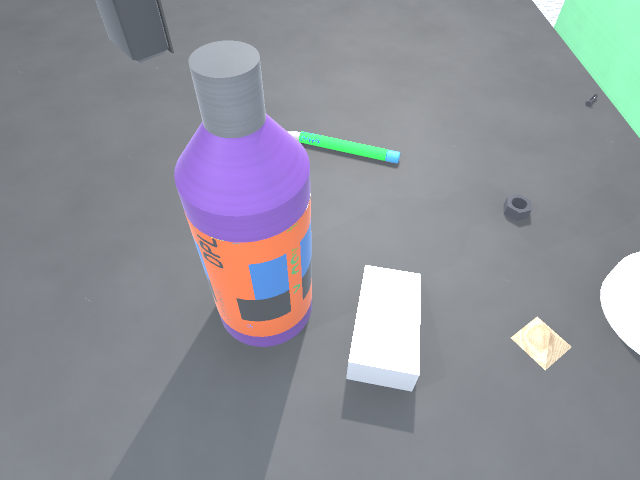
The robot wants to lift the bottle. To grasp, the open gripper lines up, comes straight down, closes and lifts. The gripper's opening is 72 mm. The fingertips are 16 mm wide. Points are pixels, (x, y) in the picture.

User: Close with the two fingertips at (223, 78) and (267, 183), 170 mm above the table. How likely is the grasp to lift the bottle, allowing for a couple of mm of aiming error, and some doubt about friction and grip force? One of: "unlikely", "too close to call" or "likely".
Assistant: likely
